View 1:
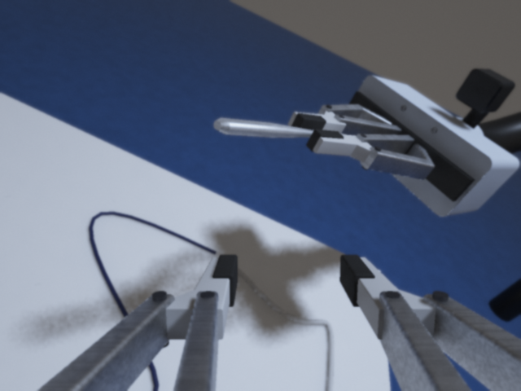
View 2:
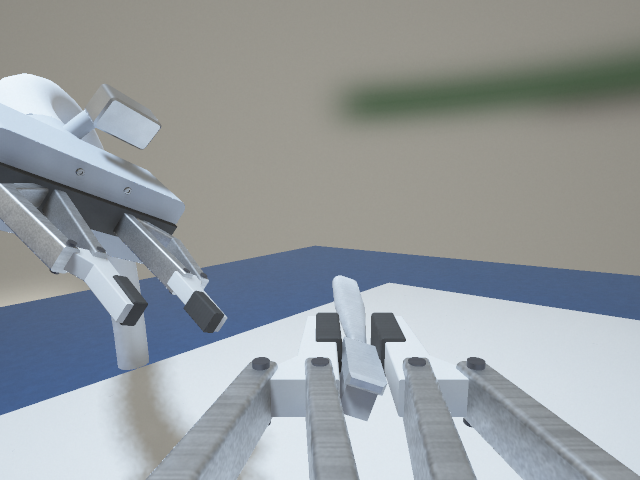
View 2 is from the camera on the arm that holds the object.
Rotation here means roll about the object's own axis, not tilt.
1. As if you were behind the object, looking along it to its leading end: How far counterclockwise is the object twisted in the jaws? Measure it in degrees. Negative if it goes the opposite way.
-19
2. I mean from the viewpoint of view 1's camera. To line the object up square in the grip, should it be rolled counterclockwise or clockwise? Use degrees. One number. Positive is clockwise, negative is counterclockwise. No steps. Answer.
+19
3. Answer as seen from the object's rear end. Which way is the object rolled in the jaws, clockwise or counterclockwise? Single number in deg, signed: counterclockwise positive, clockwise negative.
-19
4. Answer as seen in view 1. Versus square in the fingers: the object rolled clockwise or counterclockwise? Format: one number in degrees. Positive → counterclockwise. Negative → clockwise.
+19
